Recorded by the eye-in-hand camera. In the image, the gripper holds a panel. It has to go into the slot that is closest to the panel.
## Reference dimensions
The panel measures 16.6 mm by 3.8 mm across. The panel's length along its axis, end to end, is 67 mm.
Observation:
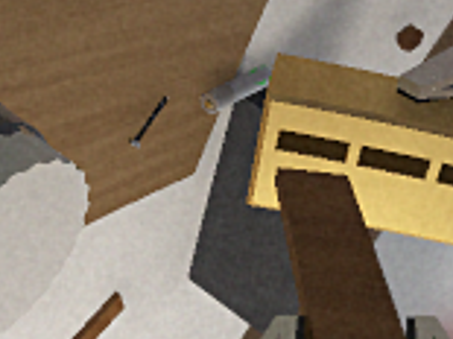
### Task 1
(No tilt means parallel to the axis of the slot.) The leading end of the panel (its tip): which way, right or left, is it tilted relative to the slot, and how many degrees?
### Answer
Left, 10°

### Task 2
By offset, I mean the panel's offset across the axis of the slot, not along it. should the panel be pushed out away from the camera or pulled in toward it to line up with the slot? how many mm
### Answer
pushed out away from the camera, 4.2 mm
